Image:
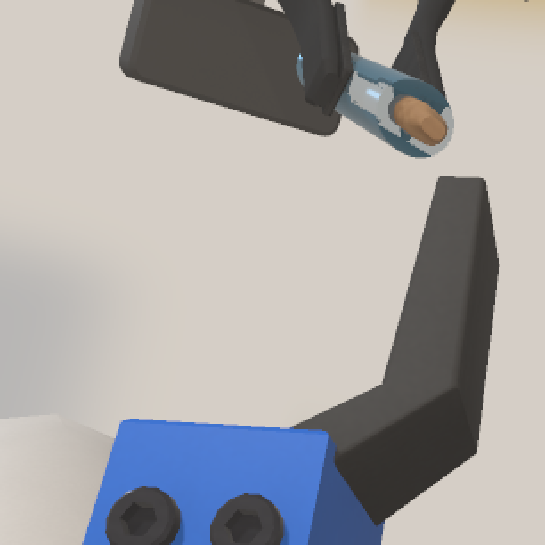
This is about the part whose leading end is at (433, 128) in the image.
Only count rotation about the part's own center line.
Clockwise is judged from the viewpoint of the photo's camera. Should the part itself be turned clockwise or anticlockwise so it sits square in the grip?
Anticlockwise
